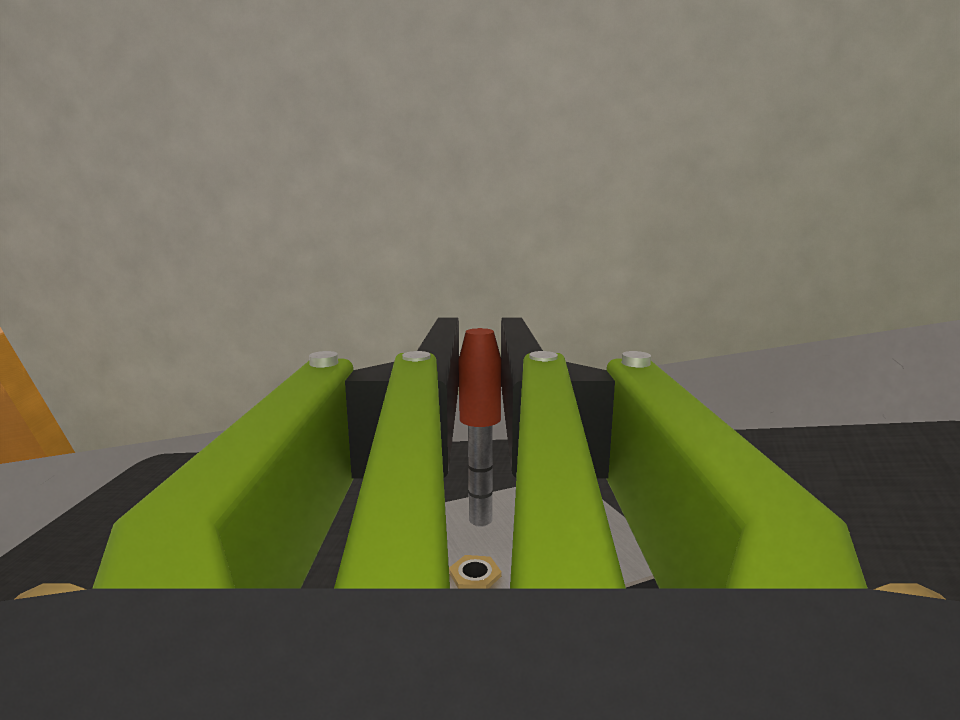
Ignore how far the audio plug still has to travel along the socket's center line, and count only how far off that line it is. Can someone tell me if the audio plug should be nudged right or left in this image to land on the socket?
It should be nudged left.

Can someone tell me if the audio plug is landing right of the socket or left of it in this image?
It's landing right of it.

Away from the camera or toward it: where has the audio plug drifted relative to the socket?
Away from it

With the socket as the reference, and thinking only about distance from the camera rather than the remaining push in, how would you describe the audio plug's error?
Further from the camera than the target
